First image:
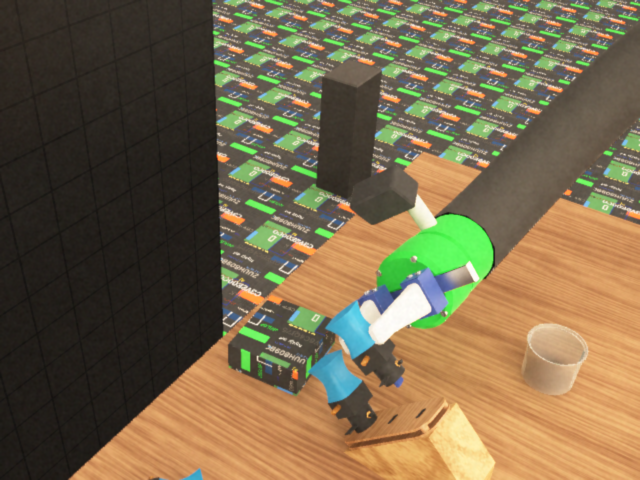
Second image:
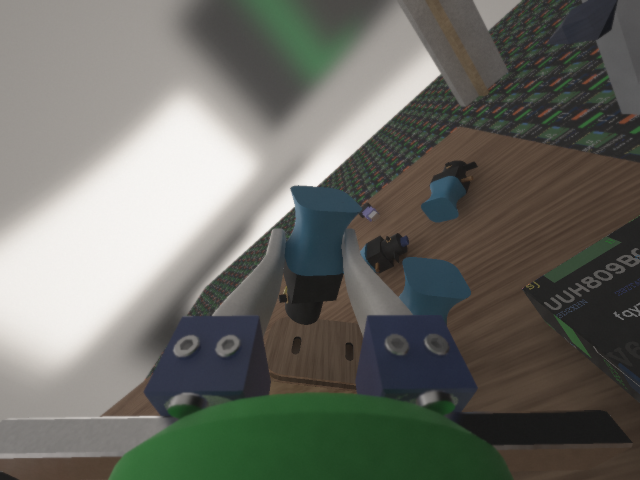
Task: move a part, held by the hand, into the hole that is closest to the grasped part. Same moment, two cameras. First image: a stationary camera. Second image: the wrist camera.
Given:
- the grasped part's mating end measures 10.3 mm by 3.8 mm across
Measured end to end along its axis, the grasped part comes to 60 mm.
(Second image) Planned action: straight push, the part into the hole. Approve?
No. Tilt the part's rear end 7 degrees left and 3 degrees to the near side, pivoting on its tip. Twist it 22 degrees clockwise, as seen from its rear end. Move the part 1.8 mm left and 1.3 mm to the far side. Then guide it straight in.

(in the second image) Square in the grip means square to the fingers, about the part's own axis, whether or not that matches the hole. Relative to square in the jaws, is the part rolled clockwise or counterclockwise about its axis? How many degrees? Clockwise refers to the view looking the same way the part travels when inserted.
counterclockwise, 16 degrees

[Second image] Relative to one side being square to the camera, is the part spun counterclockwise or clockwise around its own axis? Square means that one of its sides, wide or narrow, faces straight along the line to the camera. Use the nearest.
counterclockwise
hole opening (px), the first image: [420, 413]
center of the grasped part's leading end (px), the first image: [400, 383]
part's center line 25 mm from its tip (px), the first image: [375, 354]
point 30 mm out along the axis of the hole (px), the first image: [396, 375]
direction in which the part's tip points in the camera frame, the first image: [0.65, 0.76, 0.03]
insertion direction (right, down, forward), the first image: [0.55, 0.83, 0.07]
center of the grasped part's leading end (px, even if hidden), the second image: [300, 316]
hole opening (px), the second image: [296, 345]
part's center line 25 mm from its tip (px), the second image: [309, 274]
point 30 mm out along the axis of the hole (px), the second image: [297, 304]
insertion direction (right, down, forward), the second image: [-0.06, 0.85, 0.53]
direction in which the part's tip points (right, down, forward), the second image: [-0.18, 0.86, 0.47]
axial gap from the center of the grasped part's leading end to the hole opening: 23.5 mm
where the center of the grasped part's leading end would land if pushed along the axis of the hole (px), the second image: [299, 347]
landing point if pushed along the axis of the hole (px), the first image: [419, 412]
